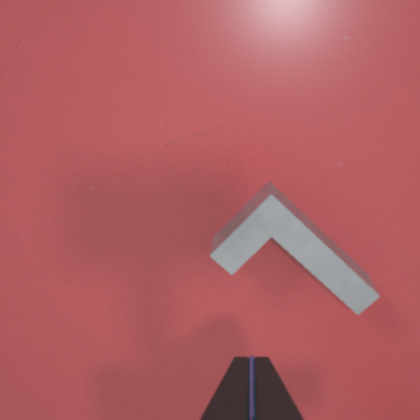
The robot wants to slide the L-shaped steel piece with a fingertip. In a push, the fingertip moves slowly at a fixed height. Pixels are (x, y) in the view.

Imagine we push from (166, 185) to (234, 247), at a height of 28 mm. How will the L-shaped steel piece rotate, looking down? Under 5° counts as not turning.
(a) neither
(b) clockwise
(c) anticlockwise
c
